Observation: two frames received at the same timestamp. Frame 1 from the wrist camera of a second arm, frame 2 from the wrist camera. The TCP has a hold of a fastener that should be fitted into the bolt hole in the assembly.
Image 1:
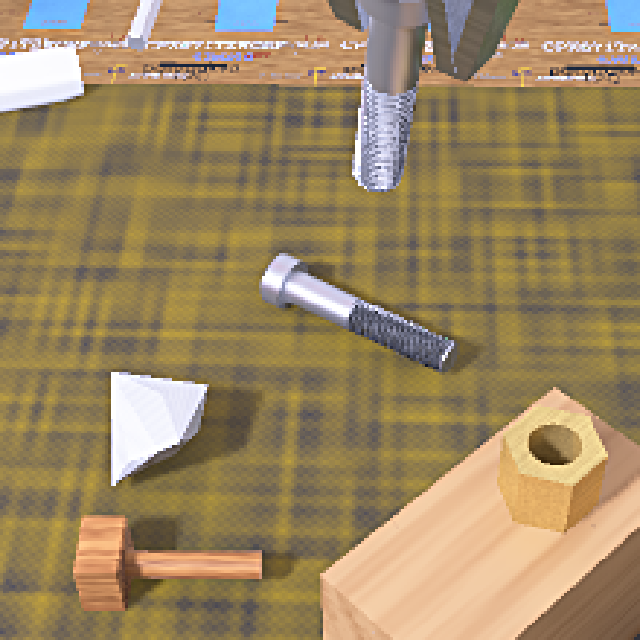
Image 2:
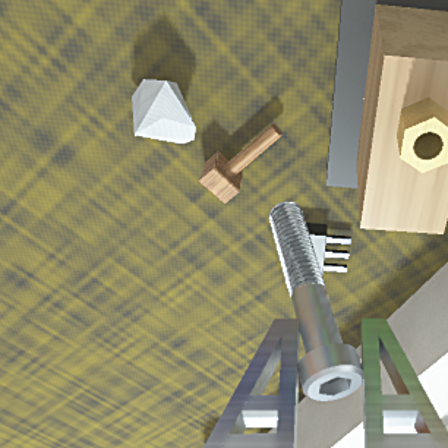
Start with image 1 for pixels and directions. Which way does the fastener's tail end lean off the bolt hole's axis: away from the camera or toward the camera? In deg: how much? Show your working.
If it were straight, the fastener would be seen about 50° from end-on
It's seen about 33° from end-on
Its tail end leans 50 - 33 = 17° toward the camera, so its tip points away from the camera
Final answer: toward, 17°
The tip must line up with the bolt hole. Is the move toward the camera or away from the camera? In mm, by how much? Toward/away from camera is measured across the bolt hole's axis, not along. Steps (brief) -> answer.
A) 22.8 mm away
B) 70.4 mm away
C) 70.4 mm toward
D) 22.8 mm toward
Image 1: tip at (378, 172), bolt hole at (554, 444)
Image 2: tip at (285, 212), bolt hole at (428, 146)
Let g be the gap along the axis, d the offset away from image 1's camera, and s the offset to the right in image 1
s ≈ -30.7 mm
In image 1 it looks 37.2 mm out along the axis: 0.63 g + 0.77 d + 0.08 s = 37.2
In image 2 it looks 5.0 mm out along the axis: 0.48 g - 0.84 d - 0.24 s = 5.0
Solving: g = 35.0 mm, d = 22.8 mm
Final answer: D
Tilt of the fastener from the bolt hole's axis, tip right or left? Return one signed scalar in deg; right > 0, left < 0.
-6
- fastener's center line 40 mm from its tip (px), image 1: (401, 3)
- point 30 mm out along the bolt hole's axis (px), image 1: (575, 314)
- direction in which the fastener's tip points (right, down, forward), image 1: [-0.02, 0.44, 0.90]
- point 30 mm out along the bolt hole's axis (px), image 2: (442, 205)
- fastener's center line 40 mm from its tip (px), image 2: (324, 350)
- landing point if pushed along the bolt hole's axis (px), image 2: (292, 142)
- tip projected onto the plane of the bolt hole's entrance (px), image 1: (377, 326)
